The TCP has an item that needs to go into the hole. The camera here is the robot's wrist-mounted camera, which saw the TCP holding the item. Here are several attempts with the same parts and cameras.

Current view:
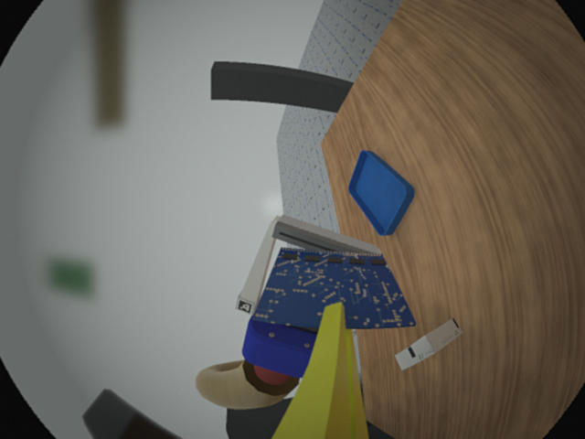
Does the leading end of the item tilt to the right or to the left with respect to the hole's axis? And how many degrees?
2.3° left
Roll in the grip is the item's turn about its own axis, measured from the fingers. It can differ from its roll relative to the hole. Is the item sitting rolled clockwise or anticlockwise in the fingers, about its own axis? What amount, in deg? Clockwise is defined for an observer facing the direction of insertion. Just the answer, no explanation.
29.3° clockwise
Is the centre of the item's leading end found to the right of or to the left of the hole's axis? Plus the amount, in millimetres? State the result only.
3 mm right
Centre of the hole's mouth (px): (328, 249)

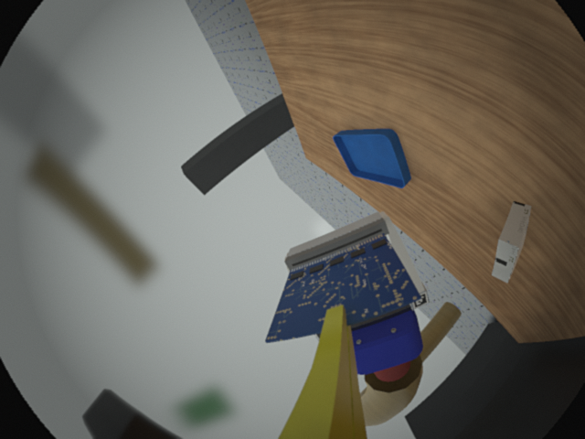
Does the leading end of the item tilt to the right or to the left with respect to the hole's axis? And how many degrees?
0.0°
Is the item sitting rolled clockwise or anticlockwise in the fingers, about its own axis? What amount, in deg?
0.0°
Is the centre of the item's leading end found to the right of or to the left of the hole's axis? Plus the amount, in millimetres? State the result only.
0 mm
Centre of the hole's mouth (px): (335, 249)

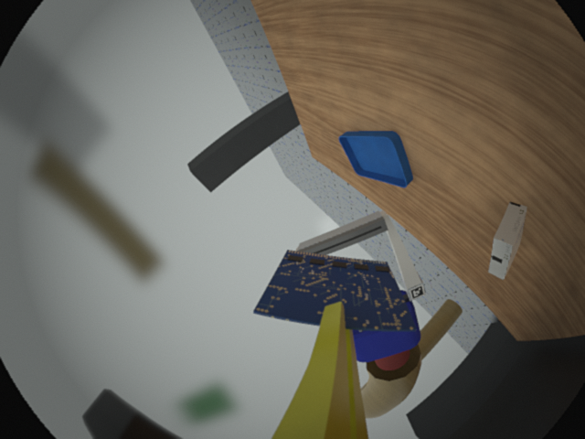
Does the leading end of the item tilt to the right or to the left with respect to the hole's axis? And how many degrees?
0.5° left
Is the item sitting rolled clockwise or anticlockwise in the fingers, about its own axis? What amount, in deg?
31.1° clockwise
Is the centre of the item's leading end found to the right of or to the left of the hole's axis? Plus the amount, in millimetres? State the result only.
2 mm left
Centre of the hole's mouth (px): (340, 243)

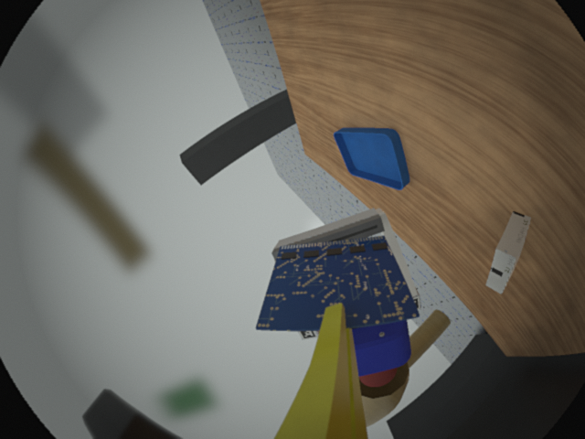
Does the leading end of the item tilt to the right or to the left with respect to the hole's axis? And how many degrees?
2.5° left
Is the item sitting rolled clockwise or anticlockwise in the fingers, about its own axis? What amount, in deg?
18.5° clockwise
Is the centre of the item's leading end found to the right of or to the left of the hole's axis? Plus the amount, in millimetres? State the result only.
4 mm right
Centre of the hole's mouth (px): (326, 243)
